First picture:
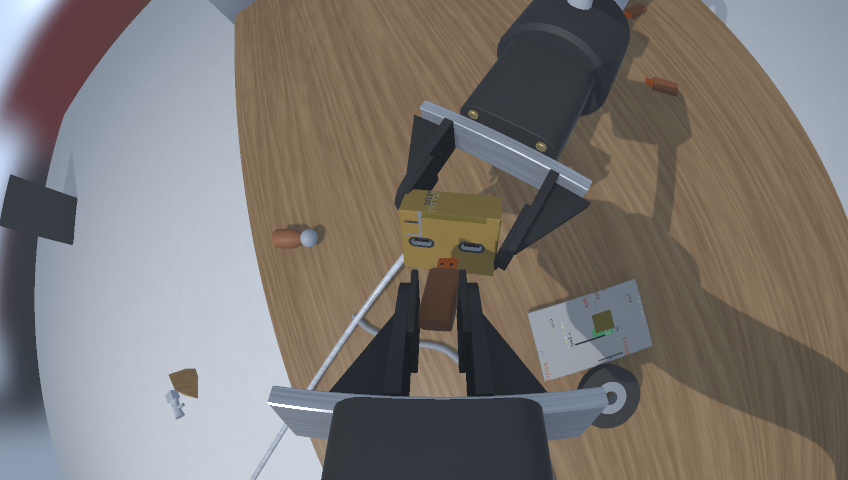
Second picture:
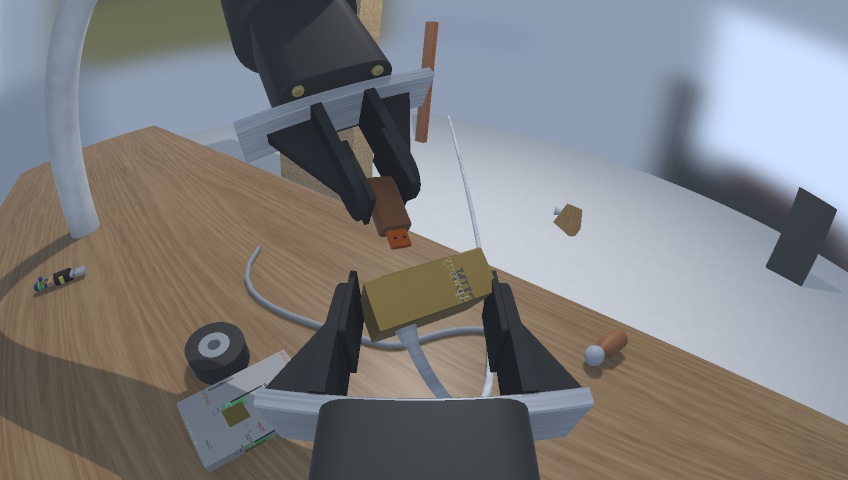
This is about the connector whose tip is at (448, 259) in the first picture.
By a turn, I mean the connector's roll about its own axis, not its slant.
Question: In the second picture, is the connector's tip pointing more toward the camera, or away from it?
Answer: toward

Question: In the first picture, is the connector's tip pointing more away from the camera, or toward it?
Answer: away

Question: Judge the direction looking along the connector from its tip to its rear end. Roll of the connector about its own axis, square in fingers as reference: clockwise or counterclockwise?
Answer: clockwise
